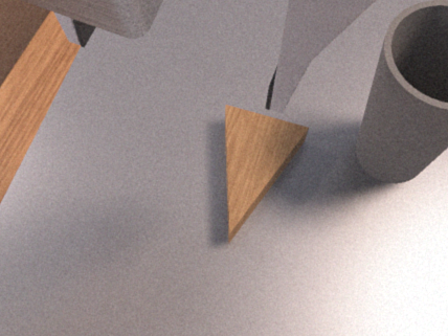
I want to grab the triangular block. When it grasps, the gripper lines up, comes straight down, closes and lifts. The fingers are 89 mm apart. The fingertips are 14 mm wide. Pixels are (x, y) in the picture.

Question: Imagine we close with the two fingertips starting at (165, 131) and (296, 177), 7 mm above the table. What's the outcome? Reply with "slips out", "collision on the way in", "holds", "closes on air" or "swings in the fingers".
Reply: holds
